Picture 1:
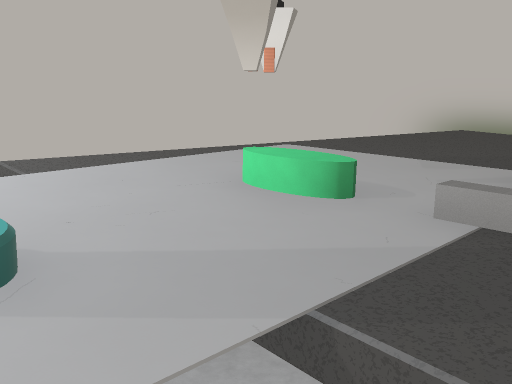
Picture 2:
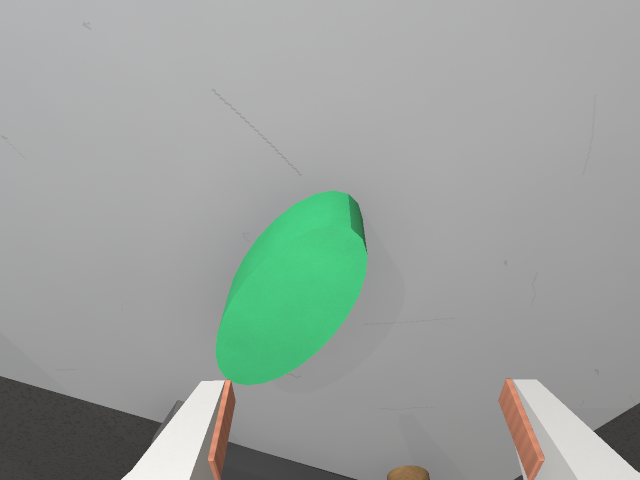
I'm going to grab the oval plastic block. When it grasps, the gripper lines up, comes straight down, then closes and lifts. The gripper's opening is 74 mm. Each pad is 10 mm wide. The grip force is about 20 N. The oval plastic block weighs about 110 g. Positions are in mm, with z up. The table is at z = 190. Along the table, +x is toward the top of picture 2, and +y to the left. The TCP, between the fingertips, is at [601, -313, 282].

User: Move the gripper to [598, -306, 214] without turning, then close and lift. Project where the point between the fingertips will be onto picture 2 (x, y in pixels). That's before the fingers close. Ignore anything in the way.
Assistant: [337, 252]

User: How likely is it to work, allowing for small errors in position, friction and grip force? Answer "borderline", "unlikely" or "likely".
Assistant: borderline
